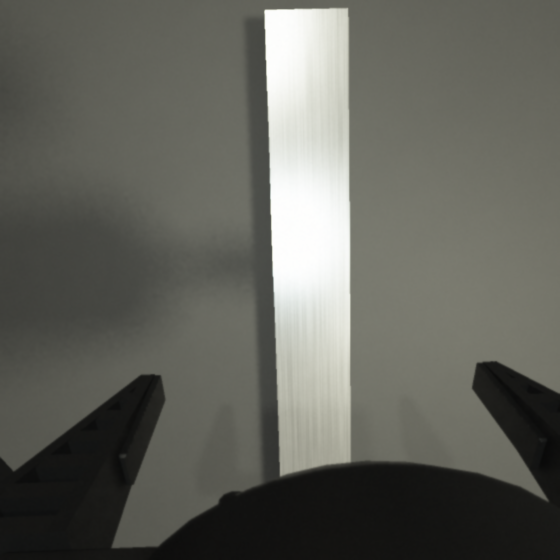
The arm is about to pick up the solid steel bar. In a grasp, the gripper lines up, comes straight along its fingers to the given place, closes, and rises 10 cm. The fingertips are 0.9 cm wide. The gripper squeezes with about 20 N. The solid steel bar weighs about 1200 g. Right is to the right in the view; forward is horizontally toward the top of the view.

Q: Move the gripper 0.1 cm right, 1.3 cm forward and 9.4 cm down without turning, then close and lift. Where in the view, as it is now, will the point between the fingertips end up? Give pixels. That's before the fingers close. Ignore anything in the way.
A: (302, 284)

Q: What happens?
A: It's held firmly, and lifts cleanly.
